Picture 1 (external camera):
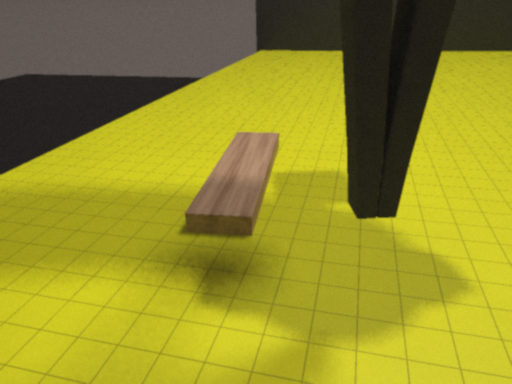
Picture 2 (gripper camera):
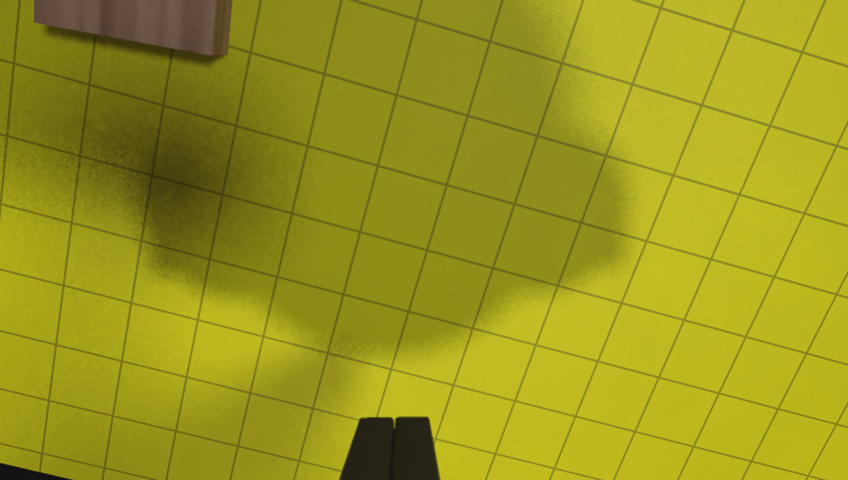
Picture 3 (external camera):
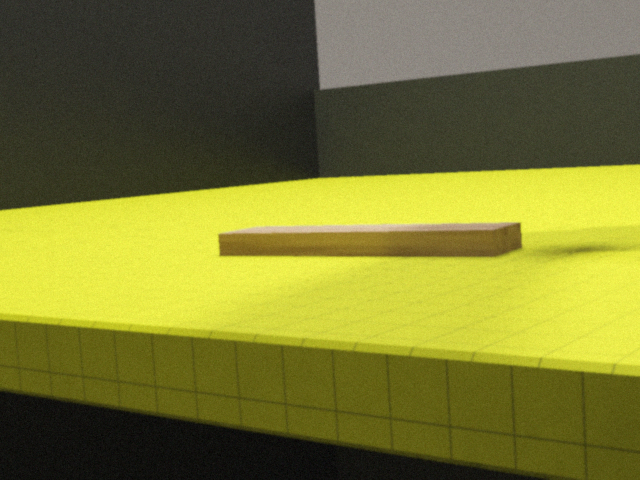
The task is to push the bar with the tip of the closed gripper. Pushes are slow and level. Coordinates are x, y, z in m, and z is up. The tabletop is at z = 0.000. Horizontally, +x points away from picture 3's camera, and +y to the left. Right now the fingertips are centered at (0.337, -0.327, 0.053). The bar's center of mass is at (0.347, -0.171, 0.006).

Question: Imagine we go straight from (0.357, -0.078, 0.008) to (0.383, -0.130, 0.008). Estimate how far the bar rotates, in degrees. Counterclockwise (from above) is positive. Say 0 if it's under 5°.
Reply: -23
